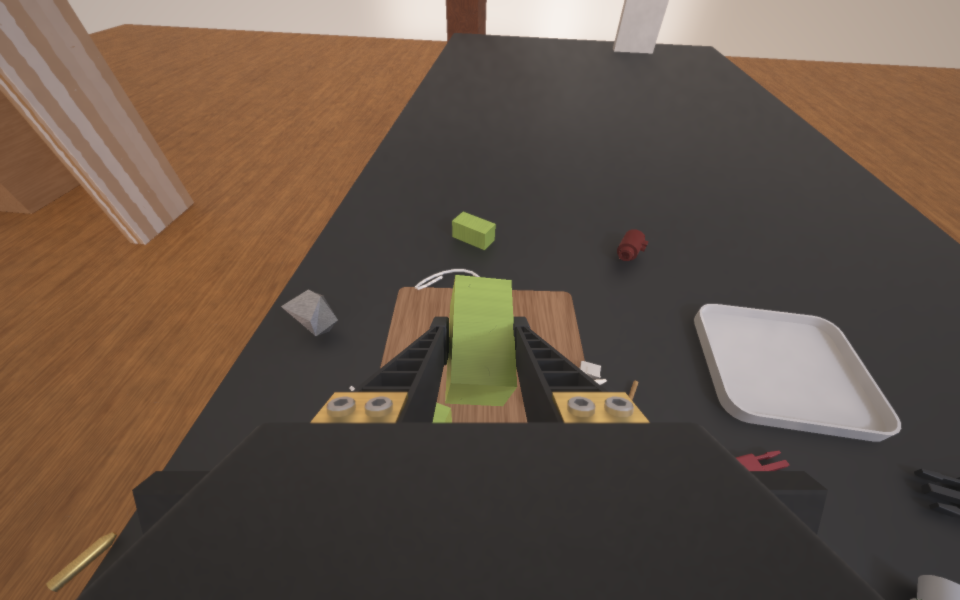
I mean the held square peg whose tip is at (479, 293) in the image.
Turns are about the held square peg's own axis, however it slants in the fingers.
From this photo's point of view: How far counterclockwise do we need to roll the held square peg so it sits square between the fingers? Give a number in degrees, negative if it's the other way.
9.3
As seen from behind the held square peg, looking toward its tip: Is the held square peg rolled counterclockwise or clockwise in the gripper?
Clockwise
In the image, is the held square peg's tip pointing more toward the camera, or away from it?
Away
